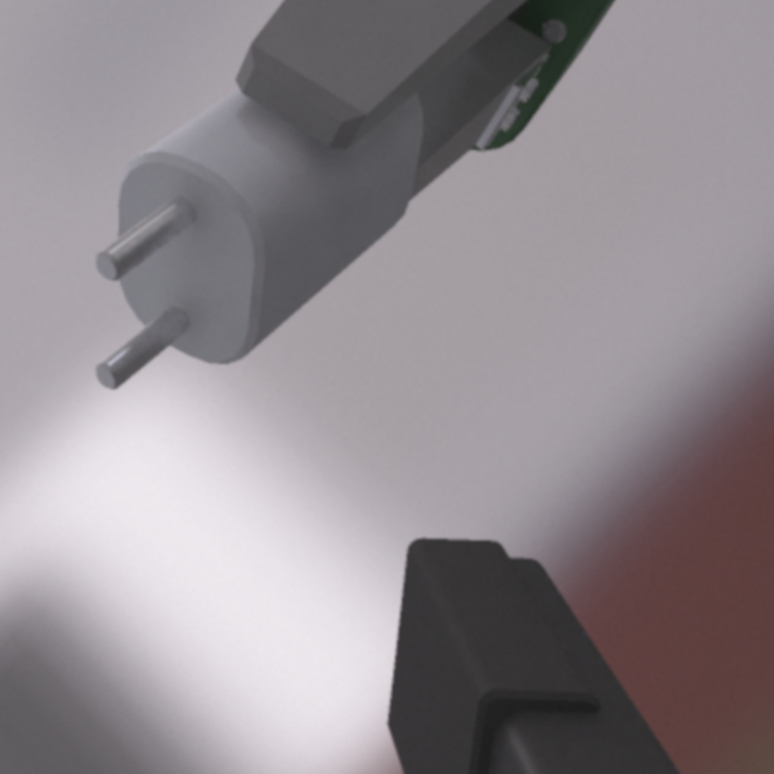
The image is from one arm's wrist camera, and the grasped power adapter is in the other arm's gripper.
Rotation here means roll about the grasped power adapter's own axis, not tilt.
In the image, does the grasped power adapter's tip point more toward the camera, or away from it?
toward

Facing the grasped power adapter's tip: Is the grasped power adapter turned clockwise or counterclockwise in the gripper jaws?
counterclockwise
